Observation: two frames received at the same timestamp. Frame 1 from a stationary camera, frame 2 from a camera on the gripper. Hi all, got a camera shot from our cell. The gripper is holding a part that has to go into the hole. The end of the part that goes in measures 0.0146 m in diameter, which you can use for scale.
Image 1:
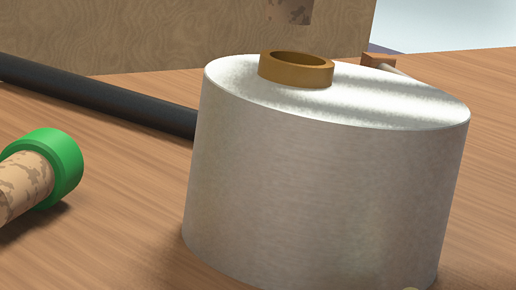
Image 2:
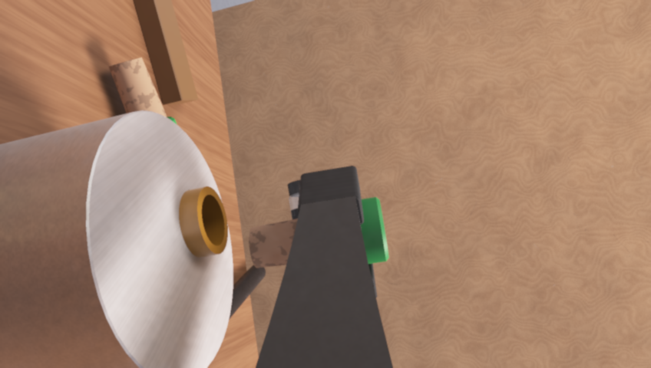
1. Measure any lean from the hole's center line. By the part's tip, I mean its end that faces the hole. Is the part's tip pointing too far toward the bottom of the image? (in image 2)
No
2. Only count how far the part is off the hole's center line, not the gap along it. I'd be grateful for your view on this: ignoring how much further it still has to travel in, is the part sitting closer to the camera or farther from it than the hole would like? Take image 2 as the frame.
farther
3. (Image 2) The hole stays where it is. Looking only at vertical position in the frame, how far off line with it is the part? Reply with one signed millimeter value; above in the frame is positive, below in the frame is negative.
-11 mm
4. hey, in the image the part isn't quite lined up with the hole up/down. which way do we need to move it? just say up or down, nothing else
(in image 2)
up
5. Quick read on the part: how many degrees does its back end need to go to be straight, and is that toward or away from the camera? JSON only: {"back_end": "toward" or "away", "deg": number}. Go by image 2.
{"back_end": "toward", "deg": 3.4}
